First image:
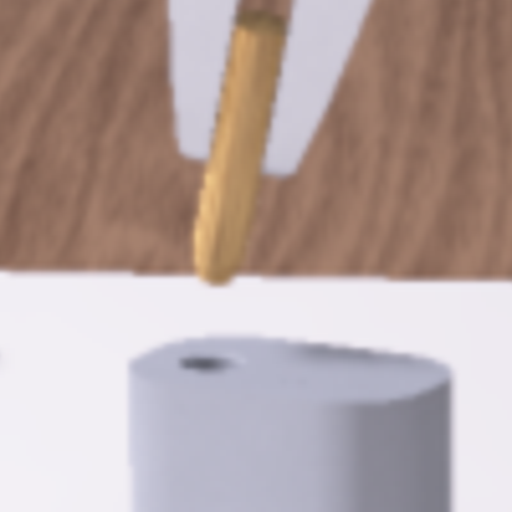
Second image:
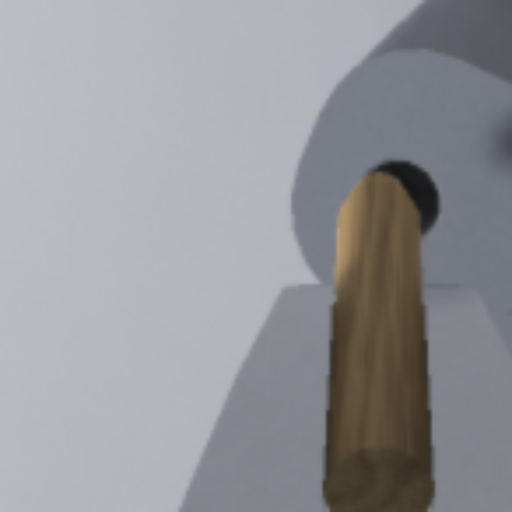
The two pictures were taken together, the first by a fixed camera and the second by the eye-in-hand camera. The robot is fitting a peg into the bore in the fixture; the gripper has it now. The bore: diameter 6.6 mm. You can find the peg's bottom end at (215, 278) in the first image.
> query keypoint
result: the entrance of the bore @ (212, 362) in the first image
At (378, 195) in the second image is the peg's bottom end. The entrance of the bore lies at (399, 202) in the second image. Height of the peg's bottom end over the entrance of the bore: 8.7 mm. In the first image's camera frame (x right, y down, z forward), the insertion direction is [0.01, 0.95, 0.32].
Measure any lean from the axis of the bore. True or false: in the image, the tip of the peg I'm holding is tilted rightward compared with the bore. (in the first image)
False
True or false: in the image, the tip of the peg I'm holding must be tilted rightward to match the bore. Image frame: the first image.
True
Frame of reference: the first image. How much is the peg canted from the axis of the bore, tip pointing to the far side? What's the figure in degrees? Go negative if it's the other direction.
+15
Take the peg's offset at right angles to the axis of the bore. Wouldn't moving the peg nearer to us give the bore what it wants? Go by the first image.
Yes
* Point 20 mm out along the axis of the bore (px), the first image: (210, 182)
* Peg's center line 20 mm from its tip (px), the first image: (245, 115)
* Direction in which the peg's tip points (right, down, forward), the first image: [-0.16, 0.82, 0.55]
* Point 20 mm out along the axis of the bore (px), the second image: (344, 290)
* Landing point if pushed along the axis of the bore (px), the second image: (400, 164)
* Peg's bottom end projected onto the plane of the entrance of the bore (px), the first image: (216, 355)
